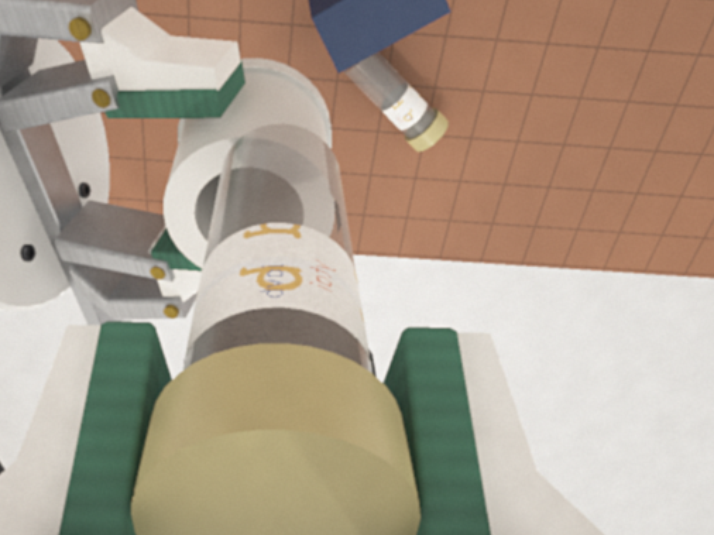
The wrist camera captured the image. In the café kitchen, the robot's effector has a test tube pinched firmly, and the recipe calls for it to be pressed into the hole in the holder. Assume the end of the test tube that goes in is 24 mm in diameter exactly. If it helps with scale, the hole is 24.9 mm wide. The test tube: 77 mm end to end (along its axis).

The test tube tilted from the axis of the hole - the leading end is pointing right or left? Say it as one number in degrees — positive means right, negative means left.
0

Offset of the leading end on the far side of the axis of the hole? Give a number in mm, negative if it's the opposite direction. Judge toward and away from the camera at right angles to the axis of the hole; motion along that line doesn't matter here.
-14

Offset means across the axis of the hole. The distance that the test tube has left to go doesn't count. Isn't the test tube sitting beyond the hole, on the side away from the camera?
No

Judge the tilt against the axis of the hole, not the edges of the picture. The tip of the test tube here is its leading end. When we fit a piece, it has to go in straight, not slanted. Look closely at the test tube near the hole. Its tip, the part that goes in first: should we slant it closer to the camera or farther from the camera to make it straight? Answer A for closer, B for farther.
A

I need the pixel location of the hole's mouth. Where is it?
(249,215)

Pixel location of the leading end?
(280,178)

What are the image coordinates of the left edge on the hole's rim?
(194,213)

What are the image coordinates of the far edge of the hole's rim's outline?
(248,259)

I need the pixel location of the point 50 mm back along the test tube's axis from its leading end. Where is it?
(277,344)

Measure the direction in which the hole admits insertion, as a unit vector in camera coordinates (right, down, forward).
[0.01, -0.64, 0.77]

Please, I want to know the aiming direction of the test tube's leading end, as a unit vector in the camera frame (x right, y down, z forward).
[0.02, -0.59, 0.81]

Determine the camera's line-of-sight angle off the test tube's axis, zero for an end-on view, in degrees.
26°

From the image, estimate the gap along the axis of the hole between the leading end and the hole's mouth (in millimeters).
7 mm

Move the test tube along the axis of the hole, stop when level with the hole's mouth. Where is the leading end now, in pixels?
(280,161)

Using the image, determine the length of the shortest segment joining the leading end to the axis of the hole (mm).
16 mm
